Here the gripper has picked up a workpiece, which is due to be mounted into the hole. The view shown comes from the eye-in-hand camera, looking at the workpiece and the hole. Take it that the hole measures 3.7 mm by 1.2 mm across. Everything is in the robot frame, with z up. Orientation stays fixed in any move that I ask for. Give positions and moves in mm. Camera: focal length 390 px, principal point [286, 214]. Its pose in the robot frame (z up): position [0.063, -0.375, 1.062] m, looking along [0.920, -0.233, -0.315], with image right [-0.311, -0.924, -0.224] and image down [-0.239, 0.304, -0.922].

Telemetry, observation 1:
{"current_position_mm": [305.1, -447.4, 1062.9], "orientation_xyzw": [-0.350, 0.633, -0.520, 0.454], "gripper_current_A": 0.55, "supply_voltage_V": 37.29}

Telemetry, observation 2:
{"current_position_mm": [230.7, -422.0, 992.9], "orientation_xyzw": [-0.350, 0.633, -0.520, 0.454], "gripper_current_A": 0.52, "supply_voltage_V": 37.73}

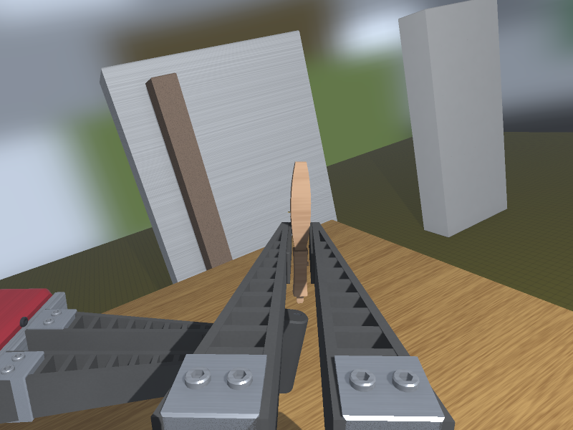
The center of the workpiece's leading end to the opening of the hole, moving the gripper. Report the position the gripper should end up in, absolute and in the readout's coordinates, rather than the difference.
[231.4, -419.5, 987.0]
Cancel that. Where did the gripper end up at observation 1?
[305.1, -447.4, 1062.9]
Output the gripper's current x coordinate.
230.7
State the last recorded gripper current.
0.52 A
